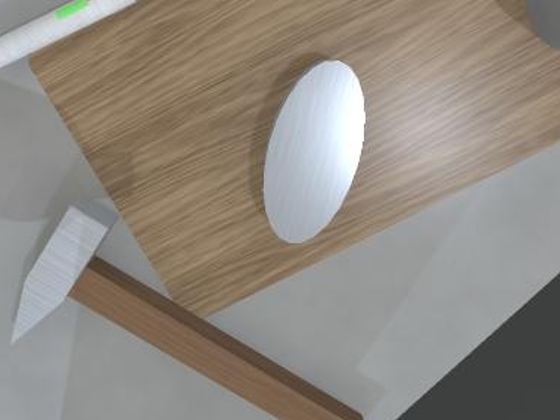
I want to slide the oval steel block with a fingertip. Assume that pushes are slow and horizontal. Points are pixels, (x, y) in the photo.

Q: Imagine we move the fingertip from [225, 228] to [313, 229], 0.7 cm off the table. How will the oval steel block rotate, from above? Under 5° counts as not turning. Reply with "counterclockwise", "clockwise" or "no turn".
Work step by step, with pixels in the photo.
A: In the photo, it goes mostly right.
The center of mass is at [311, 150].
The push's line passes below the center of mass.
Pushing right, below the center of mass, turns it counterclockwise.
Answer: counterclockwise
